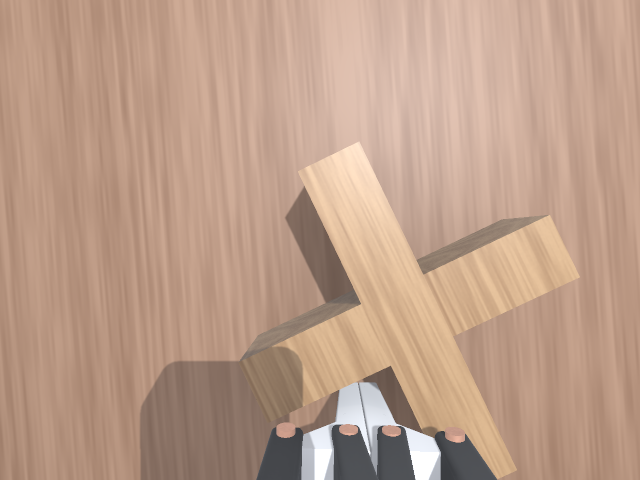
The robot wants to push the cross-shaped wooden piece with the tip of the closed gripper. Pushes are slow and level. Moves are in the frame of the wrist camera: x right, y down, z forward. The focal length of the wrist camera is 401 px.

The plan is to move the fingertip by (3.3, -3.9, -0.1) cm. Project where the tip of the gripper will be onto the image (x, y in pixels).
(458, 281)

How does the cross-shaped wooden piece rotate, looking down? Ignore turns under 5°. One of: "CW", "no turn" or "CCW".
CCW

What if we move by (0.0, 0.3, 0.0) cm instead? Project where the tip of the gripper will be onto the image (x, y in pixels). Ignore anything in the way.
(358, 405)
